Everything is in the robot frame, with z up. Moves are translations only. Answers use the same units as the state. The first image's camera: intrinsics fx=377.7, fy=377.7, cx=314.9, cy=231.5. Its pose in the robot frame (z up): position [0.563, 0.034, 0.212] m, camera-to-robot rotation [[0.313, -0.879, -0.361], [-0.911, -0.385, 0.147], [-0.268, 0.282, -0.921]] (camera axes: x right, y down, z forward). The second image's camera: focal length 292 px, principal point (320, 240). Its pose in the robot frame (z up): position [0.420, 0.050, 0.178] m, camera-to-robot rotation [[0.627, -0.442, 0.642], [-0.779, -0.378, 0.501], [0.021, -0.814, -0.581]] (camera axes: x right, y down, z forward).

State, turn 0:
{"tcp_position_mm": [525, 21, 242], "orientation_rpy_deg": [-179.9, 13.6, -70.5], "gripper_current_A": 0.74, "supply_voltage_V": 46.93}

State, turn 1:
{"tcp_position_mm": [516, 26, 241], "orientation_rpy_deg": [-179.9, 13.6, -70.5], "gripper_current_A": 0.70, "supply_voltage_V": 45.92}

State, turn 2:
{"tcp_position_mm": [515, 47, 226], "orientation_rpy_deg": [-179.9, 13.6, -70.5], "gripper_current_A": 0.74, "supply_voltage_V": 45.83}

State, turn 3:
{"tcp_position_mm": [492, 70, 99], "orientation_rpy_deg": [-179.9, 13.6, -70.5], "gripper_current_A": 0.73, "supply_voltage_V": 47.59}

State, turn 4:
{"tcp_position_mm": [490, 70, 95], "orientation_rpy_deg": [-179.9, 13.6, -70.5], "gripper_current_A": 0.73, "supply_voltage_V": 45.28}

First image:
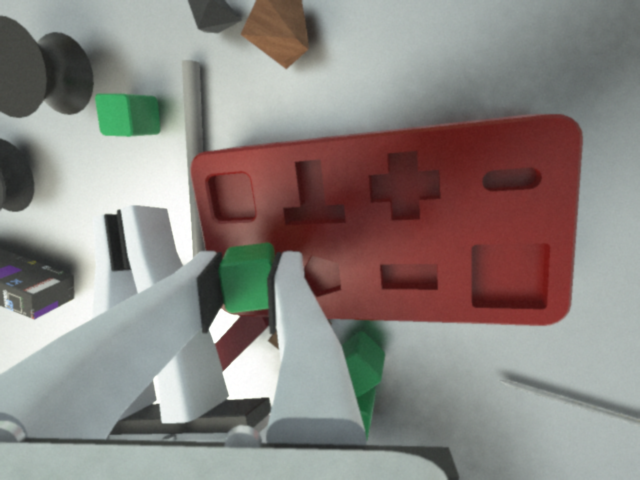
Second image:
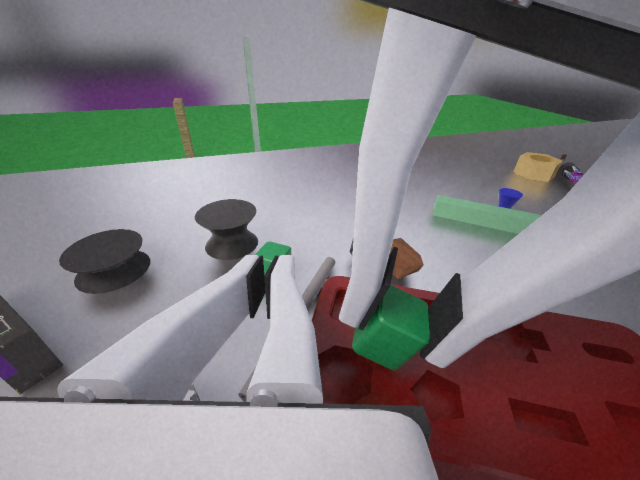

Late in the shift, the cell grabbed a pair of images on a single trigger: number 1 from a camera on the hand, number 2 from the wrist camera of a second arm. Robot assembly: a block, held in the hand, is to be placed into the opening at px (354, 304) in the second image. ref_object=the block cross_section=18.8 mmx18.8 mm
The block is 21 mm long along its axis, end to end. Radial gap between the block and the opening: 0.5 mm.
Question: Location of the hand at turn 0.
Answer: [525, 21, 242]
